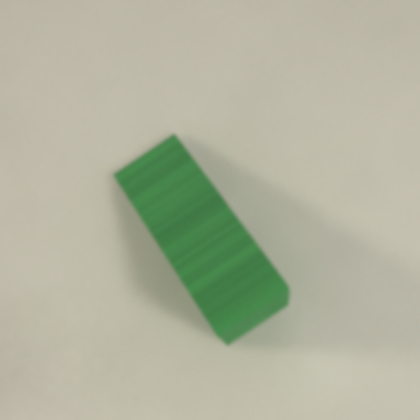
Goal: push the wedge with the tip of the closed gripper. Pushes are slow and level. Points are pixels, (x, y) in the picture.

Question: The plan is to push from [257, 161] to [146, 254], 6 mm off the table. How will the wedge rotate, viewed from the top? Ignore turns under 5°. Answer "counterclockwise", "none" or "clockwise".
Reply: counterclockwise
